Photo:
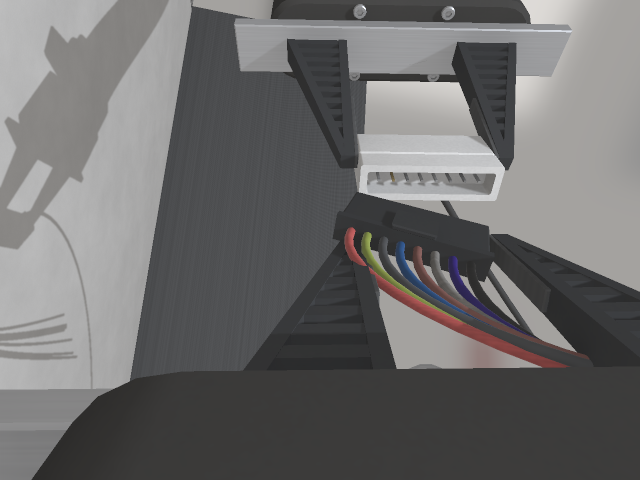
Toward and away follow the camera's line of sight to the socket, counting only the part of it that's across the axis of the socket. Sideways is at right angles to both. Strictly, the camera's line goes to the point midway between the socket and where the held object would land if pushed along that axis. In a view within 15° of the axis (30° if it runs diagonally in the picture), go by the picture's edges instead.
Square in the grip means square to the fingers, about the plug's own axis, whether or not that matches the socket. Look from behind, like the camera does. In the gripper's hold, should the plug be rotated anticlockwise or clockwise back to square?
It should be rotated anticlockwise by 9 degrees.
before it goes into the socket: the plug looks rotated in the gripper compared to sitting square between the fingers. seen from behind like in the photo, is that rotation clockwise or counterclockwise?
clockwise
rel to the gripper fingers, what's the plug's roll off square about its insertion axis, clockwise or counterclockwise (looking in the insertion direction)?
clockwise
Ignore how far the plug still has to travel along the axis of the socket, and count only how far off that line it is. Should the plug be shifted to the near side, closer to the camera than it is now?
Yes
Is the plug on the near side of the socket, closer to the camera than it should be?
No
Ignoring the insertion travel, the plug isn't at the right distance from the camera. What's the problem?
It's too far from the camera.
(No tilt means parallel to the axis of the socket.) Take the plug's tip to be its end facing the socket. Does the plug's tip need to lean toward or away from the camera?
It needs to lean toward the camera.
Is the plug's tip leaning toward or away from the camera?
It's leaning away from the camera.
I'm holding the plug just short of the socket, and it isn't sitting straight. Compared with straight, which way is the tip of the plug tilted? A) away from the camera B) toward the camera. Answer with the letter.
A
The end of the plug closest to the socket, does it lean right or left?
It leans right.
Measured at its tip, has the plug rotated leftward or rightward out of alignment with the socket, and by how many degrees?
Rightward, 13°
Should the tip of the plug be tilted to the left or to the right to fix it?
The tip should be tilted to the left.
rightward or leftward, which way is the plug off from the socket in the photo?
leftward
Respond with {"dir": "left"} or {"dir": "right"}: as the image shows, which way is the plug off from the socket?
{"dir": "left"}
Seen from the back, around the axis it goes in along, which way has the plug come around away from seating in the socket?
Clockwise
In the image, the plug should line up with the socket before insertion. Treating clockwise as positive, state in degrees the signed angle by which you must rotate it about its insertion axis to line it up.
-6°
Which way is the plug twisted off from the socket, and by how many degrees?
Clockwise, 6°
